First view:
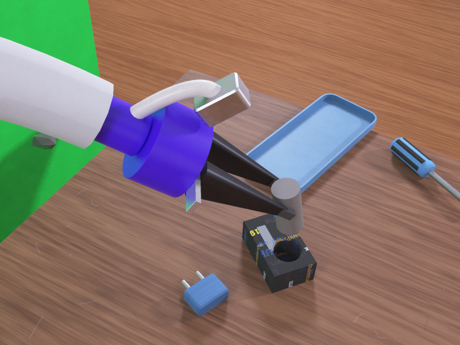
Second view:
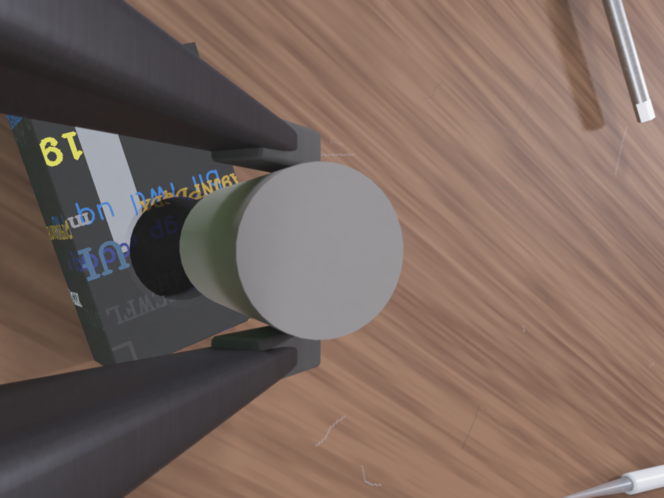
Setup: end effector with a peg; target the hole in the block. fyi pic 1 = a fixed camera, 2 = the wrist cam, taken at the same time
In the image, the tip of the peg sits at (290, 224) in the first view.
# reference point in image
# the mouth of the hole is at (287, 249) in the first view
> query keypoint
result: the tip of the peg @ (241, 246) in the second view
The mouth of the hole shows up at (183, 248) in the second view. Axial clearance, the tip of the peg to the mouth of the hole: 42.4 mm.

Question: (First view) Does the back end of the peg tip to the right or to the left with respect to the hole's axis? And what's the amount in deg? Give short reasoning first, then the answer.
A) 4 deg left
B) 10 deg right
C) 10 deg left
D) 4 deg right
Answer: Tip at (290, 224)
50 mm back along its center line: (286, 191)
If it were straight, that would be at (295, 190)
The difference has a component of 8.8 px to the left
At about 1.02 px/mm, that's 8.8 / 1.02 = 8.6 mm
Its back end leans asin(8.6 / 50) = 10° that way, so its tip points to the right
So: C

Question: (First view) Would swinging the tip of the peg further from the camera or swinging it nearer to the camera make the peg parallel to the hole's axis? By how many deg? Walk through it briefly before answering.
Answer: Tip at (290, 224)
50 mm back along its center line: (286, 191)
If it were straight, that would be at (295, 190)
The difference has a component of 2.0 px nearer to the camera
At about 0.72 px/mm, that's 2.0 / 0.72 = 2.8 mm
Its back end leans asin(2.8 / 50) = 3° that way, so its tip points further from the camera
So: 3 deg nearer

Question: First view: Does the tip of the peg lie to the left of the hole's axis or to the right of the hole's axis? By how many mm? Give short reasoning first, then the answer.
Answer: Tip at (290, 224), hole at (287, 249)
Gap along the axis ≈ 42.4 mm
Pushed straight in, it lands at (286, 249)
Its miss has a component of 1.1 px to the left
Scale that way ≈ 0.92 px/mm
Offset = 1.1 / 0.92 = 1.2 mm
So: 1.2 mm left

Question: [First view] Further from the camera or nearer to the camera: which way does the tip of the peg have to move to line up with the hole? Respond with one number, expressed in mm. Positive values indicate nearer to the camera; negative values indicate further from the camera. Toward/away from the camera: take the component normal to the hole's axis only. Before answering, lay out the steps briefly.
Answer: The first view: tip at (290, 224), hole at (287, 249)
The second view: tip at (241, 246), hole at (183, 248)
Let g be the gap along the axis, d the offset away from the first view's camera, and s the offset to the right in the first view
s ≈ -1.2 mm
In the first view it looks 27.0 mm out along the axis: 0.63 g + 0.78 d = 27.0
In the second view it looks -0.7 mm across the axis (down is positive): -0.97 d + 0.24 s = -0.7
Solving: g = 42.3 mm, d = 0.4 mm
So: 0.4
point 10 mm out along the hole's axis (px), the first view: (288, 244)
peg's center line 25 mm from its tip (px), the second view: (270, 247)
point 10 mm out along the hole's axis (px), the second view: (196, 248)
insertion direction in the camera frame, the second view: [-0.53, -0.01, 0.85]
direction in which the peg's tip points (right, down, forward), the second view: [-0.36, -0.02, 0.93]
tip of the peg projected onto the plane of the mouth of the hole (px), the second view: (180, 245)

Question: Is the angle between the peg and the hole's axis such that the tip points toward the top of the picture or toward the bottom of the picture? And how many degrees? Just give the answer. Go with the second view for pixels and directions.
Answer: 1 deg up

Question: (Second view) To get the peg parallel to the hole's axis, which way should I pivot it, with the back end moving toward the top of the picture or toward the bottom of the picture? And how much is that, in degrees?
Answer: 1 deg up
